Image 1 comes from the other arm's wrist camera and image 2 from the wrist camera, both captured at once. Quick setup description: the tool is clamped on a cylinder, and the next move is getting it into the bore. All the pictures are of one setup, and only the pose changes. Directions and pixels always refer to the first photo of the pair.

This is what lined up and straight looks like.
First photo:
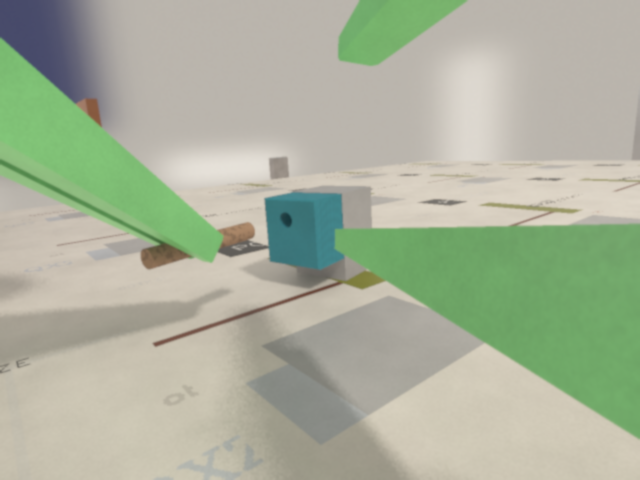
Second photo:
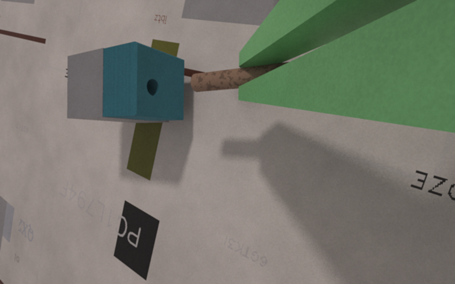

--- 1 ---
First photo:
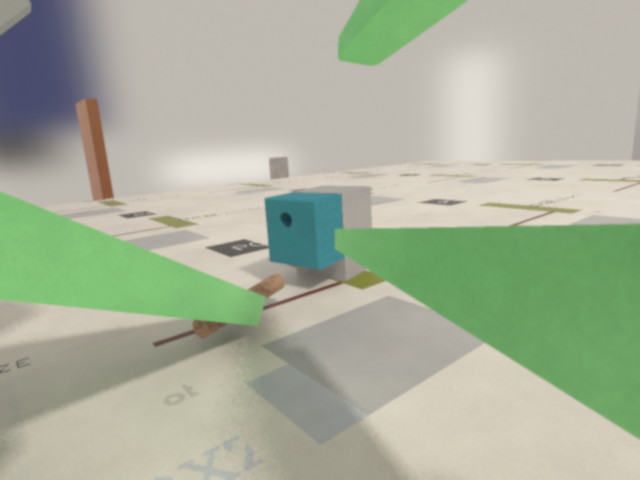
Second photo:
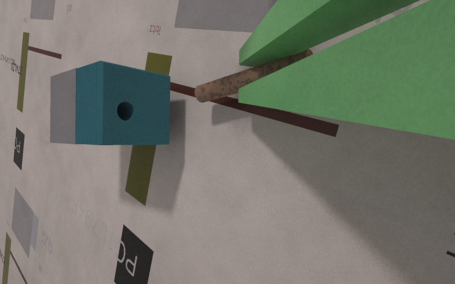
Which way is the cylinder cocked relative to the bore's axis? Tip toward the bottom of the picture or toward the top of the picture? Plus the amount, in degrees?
up, 4°
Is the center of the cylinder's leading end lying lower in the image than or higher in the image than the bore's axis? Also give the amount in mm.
lower, 28 mm
